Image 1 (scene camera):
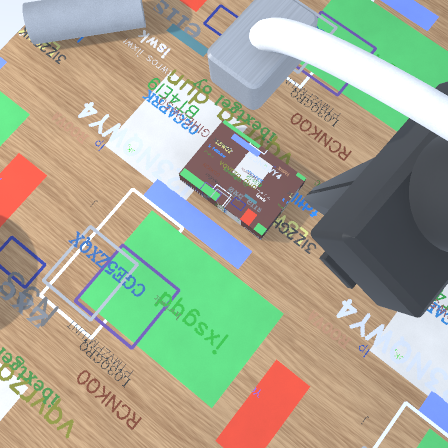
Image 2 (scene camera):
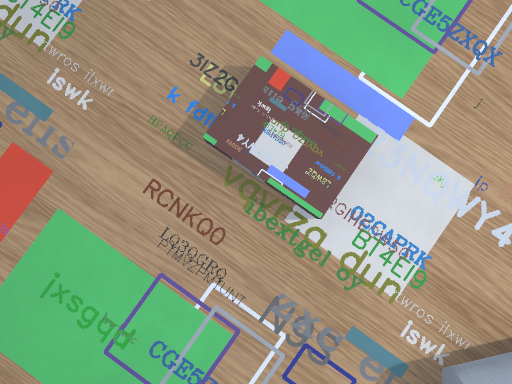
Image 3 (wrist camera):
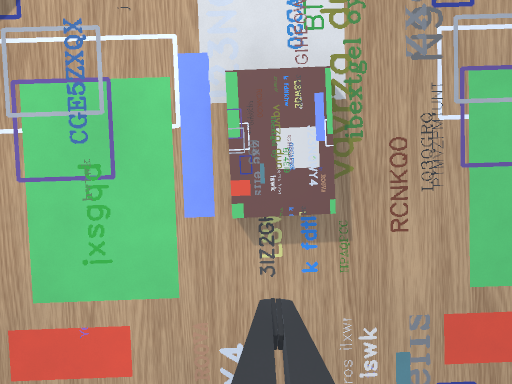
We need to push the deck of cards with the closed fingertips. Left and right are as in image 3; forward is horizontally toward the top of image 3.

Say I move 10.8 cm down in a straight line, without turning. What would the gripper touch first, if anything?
Nothing
